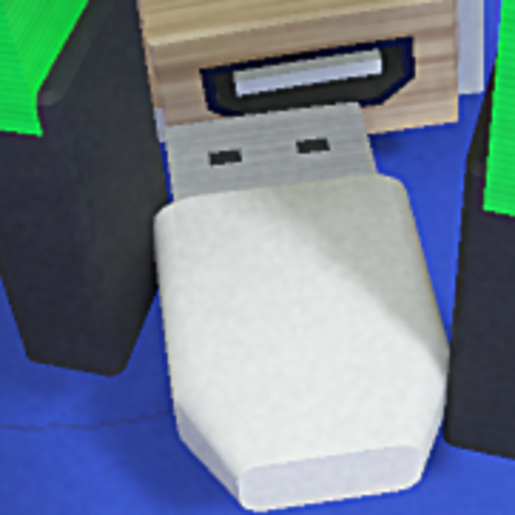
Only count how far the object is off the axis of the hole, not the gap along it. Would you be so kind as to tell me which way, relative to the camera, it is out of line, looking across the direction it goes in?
Toward the camera
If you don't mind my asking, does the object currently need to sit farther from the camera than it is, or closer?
farther
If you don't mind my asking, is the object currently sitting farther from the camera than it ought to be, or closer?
closer
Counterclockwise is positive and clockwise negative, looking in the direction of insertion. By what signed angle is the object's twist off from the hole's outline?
-4°
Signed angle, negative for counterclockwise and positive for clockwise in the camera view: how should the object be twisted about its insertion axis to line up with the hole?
-4°
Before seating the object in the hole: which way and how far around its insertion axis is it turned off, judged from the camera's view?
clockwise 4°
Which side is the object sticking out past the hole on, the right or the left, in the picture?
left
